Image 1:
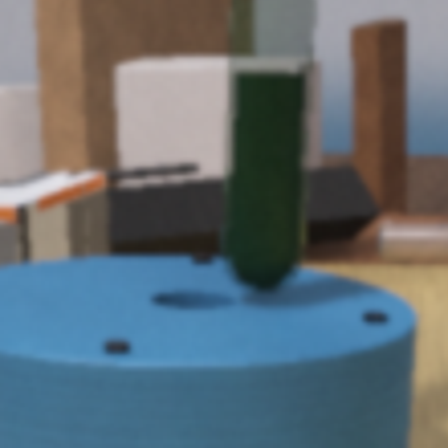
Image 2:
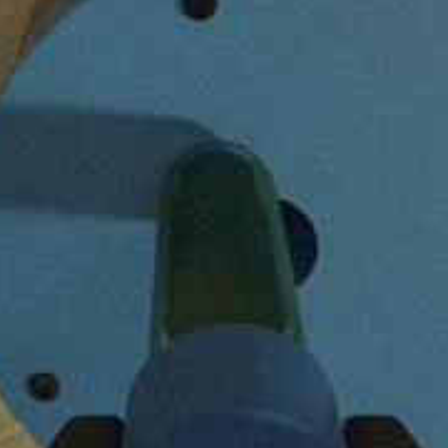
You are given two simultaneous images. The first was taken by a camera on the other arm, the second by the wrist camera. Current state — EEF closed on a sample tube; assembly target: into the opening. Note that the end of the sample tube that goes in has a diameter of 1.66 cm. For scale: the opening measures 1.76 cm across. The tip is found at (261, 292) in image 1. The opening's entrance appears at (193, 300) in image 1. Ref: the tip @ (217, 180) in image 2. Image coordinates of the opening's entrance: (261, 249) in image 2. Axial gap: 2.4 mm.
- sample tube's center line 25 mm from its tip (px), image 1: (266, 170)
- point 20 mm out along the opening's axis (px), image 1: (195, 203)
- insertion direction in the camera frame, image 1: [-0.05, 0.95, 0.31]
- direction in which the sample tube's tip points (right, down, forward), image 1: [-0.05, 0.95, 0.31]
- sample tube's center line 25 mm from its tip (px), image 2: (221, 247)
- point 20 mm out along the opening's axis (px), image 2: (269, 307)
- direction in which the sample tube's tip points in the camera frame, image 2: [-0.03, -0.42, 0.91]
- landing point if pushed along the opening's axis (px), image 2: (216, 174)
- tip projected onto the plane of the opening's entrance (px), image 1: (261, 303)
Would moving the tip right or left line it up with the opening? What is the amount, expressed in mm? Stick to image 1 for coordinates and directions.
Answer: 14.0 mm left
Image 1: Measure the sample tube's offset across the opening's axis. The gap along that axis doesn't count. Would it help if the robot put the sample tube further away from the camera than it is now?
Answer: Yes
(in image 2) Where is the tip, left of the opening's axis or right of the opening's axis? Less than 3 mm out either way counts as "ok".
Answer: left
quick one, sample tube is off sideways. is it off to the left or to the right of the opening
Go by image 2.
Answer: to the left
